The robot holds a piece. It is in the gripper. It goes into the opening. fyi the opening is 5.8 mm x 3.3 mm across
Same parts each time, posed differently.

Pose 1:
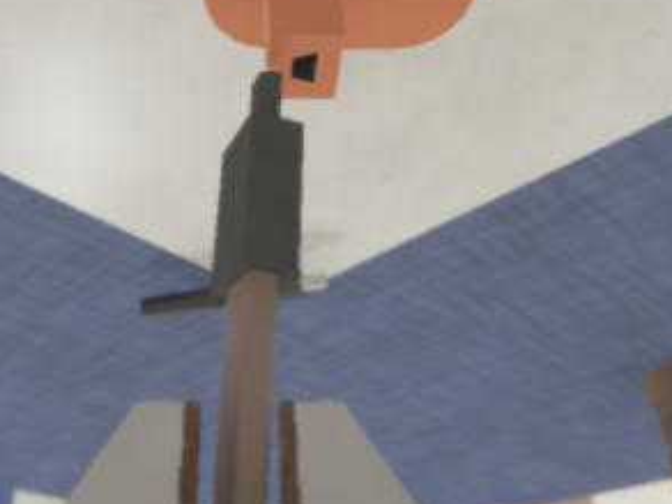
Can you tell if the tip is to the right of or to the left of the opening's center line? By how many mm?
5.0 mm left
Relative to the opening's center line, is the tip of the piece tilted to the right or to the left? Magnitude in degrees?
5° right

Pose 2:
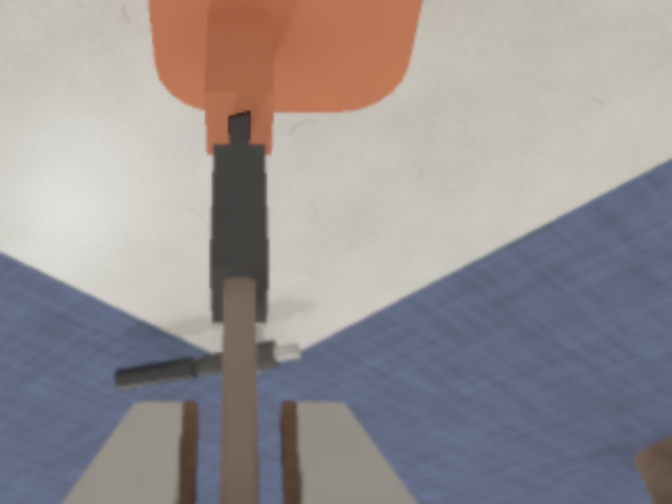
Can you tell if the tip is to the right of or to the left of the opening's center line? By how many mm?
0.0 mm
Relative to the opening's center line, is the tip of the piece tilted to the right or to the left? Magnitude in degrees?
0°

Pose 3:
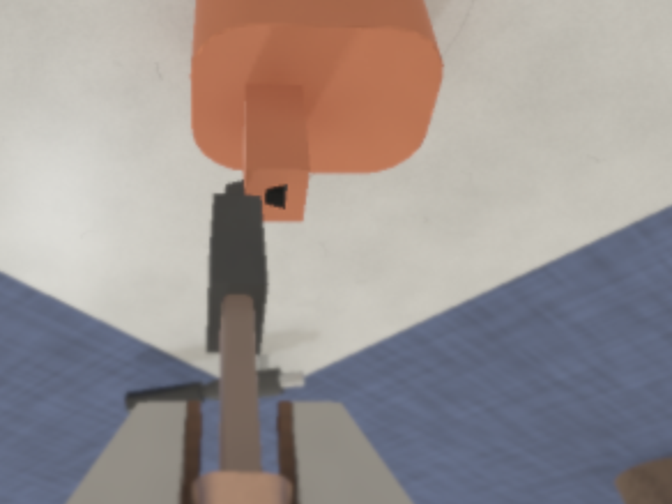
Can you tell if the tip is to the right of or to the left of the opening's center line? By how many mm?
6.2 mm left
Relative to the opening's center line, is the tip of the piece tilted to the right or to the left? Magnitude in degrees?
1° left

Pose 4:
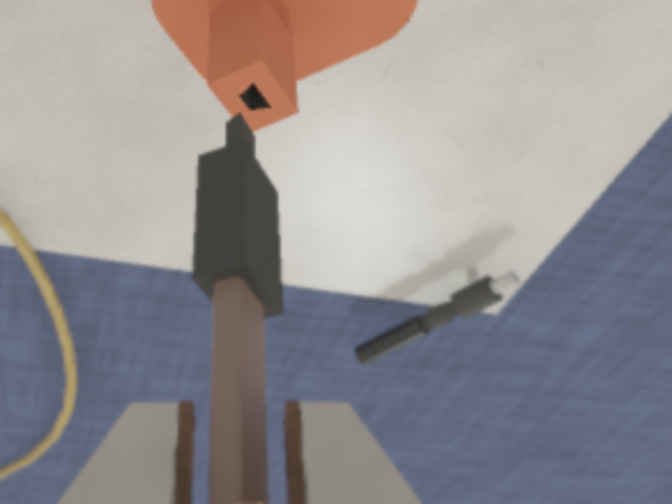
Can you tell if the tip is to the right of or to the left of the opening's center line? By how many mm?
2.1 mm left
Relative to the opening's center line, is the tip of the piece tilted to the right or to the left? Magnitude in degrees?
0°

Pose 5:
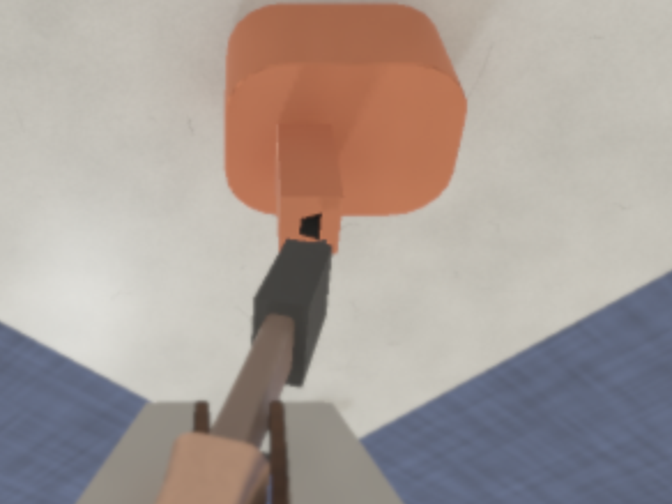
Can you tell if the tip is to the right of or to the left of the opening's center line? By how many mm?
0.6 mm right
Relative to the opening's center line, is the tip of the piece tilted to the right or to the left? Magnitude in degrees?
12° right

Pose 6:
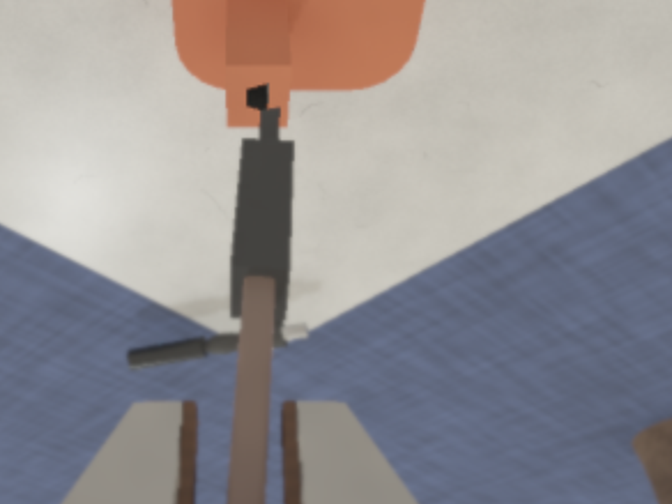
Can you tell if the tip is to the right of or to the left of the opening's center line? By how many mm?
1.6 mm right
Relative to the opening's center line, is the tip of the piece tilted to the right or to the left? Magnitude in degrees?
4° right

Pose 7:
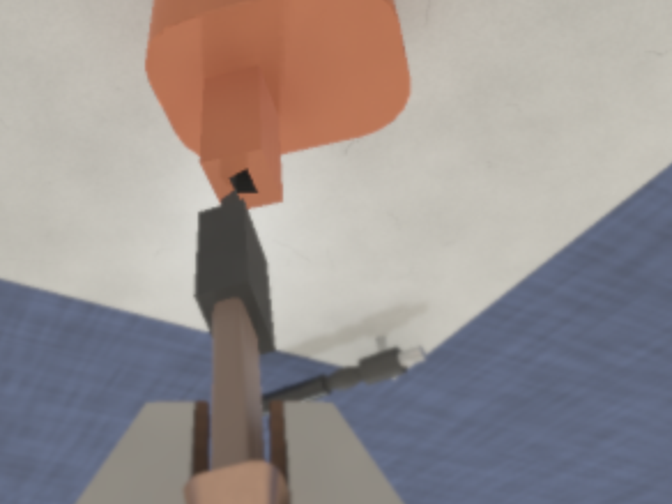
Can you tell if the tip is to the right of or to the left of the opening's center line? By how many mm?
1.5 mm left
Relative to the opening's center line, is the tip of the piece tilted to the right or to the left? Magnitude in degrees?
1° left

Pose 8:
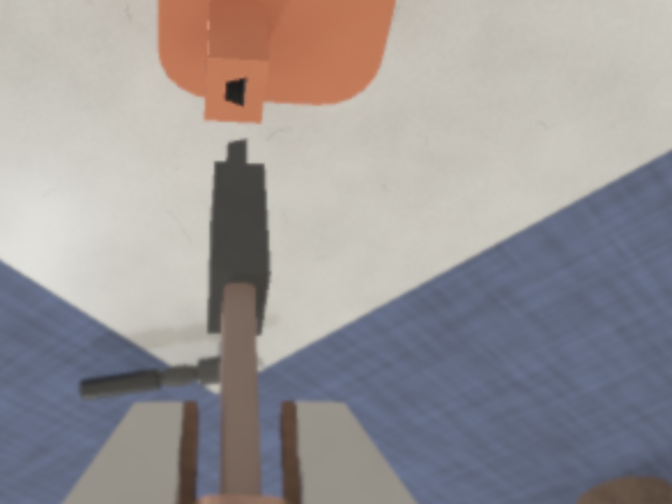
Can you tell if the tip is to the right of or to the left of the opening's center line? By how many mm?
0.0 mm
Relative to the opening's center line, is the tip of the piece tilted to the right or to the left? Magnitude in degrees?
0°
